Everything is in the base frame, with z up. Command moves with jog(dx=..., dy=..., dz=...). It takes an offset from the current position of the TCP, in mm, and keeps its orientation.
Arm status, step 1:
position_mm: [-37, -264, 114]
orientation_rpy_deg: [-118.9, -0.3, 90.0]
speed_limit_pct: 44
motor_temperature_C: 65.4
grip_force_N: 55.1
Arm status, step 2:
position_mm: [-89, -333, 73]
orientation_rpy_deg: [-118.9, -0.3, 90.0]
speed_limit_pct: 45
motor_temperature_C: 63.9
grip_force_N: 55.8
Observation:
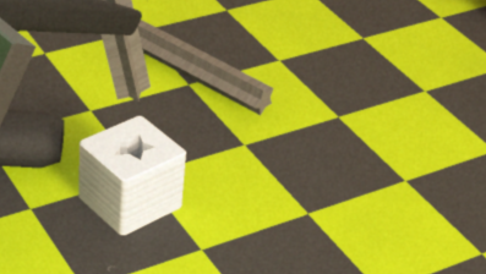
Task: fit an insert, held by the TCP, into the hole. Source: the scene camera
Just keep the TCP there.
jog(dx=0, dy=0, dz=0)

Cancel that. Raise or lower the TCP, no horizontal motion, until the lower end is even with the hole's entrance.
jog(dx=0, dy=0, dz=-19)
